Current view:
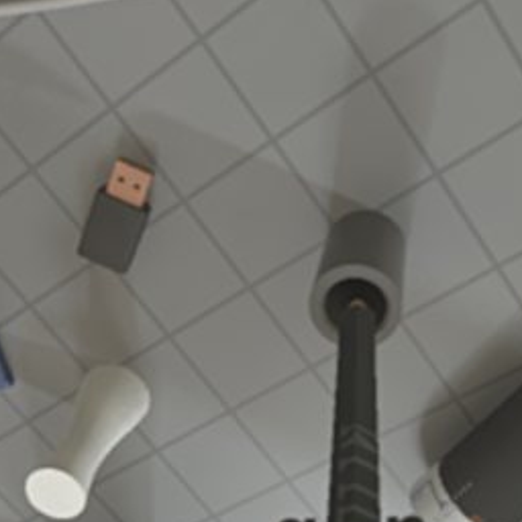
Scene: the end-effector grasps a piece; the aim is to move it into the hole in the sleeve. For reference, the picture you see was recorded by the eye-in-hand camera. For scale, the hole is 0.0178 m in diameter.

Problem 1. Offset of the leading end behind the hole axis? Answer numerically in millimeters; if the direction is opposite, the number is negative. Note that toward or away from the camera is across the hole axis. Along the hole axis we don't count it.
-7.6
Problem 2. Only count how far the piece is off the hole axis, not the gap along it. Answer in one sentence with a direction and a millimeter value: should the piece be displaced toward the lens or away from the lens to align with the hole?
It should be displaced 7.6 mm away from the lens.
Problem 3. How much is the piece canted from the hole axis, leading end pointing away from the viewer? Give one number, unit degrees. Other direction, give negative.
4.5
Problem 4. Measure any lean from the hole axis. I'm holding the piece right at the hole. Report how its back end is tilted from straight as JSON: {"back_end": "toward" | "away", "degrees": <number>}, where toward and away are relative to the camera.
{"back_end": "toward", "degrees": 4.5}
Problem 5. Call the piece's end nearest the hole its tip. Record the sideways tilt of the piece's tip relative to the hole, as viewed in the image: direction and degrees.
Left, 3.4°
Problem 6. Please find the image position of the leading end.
(357, 301)
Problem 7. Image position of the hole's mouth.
(355, 307)
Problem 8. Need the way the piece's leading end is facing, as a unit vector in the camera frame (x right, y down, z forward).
[0.08, -0.40, 0.91]
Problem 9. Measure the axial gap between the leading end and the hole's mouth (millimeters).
10.8
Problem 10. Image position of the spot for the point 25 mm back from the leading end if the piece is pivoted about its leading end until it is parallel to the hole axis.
(349, 347)
